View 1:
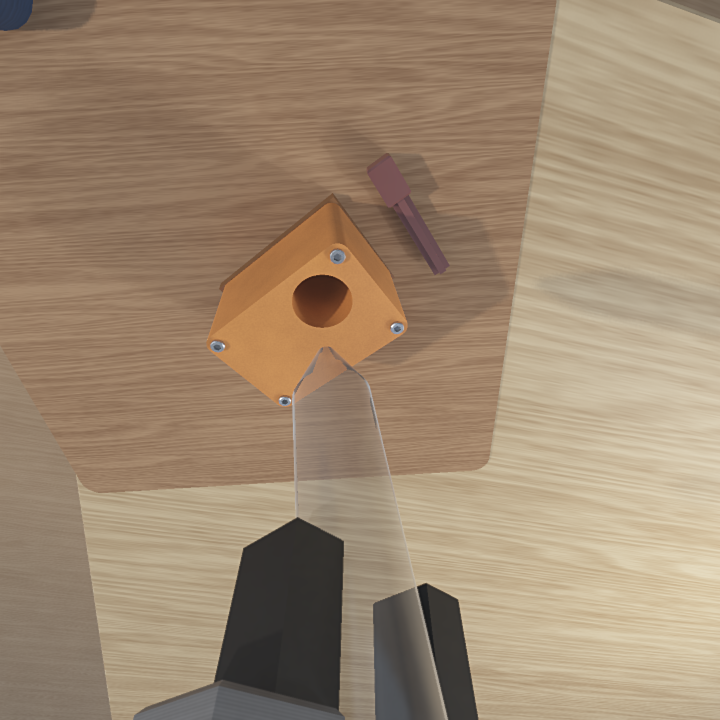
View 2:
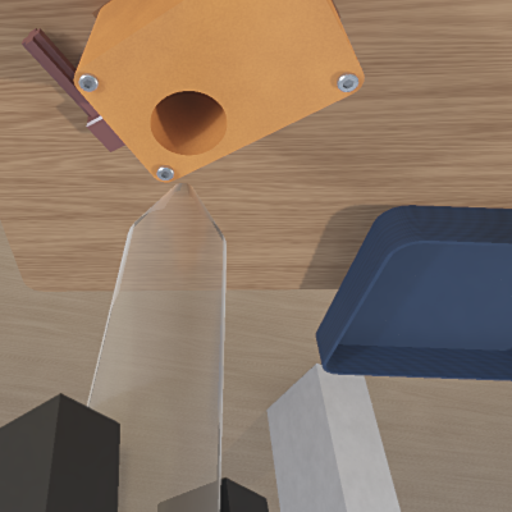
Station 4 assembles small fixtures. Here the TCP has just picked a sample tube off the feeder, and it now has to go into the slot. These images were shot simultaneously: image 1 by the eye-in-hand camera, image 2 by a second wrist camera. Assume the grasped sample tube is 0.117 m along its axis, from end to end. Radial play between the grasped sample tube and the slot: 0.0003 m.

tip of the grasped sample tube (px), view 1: (326, 353)
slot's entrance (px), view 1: (322, 302)
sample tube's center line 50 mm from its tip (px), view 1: (339, 457)
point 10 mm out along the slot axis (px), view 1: (323, 313)
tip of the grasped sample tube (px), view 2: (183, 191)
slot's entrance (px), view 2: (188, 124)
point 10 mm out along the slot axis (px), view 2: (187, 140)
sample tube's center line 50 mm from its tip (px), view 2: (166, 321)
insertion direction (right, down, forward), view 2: [0.10, -0.65, 0.75]
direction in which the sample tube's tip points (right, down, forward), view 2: [0.14, -0.61, 0.78]
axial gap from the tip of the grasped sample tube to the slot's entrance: 38.5 mm
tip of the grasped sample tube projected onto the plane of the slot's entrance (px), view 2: (187, 122)
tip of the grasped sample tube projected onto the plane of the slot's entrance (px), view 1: (323, 303)
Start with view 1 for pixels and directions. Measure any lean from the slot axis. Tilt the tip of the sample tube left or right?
Right
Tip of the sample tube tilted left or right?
Left
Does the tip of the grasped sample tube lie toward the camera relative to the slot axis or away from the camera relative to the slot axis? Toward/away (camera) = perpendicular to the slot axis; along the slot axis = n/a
away
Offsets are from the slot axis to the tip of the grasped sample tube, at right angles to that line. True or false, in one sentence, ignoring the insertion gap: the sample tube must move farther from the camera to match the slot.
False, it must not move farther from the camera.
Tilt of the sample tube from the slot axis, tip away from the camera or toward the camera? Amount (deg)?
toward, 3 deg
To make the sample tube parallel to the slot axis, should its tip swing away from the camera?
yes
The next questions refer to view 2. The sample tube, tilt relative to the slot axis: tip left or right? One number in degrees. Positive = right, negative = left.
3
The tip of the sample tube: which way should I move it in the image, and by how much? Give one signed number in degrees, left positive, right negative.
3°
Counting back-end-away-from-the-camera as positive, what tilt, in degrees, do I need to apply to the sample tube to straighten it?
3 degrees
